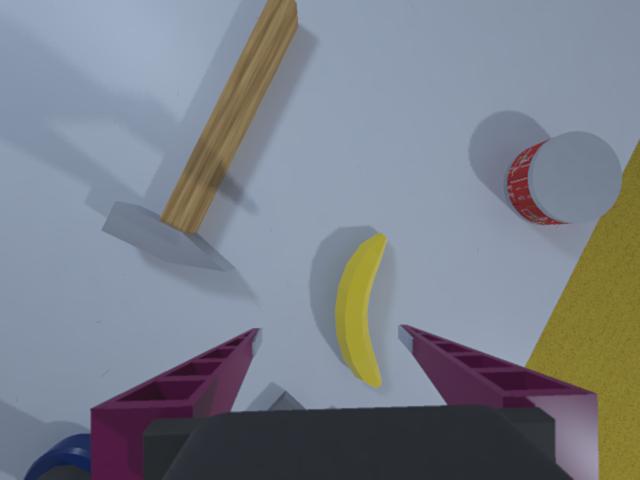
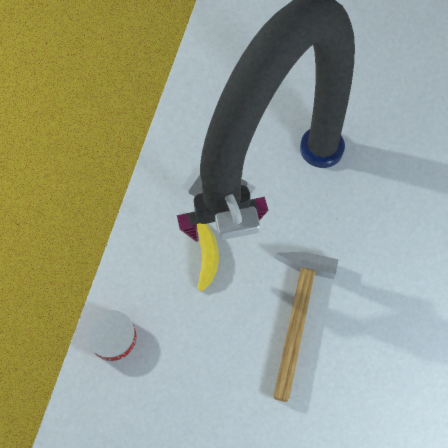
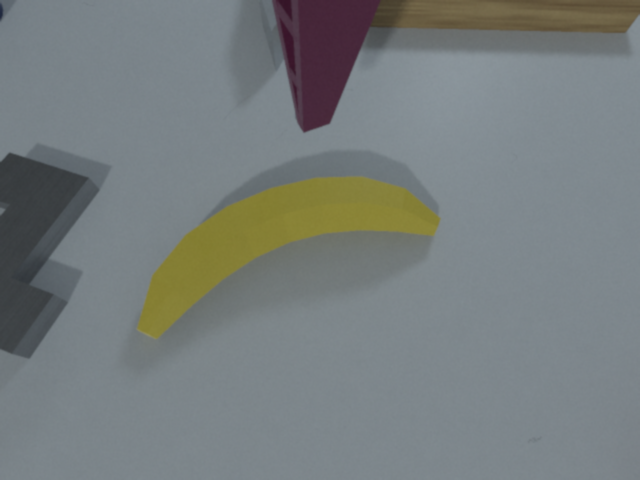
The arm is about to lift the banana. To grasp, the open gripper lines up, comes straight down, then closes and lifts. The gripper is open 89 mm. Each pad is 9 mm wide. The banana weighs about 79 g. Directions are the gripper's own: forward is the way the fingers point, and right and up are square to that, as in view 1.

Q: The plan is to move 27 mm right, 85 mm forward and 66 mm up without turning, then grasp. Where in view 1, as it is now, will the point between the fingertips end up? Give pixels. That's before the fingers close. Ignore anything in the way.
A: (350, 234)

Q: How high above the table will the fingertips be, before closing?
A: 10 mm

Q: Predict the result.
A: It slips out as the fingers close.

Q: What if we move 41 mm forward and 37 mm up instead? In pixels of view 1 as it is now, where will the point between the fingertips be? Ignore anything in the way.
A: (326, 269)

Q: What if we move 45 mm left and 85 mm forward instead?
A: (280, 301)

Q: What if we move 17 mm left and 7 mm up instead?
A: (304, 322)

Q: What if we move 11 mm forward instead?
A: (329, 326)
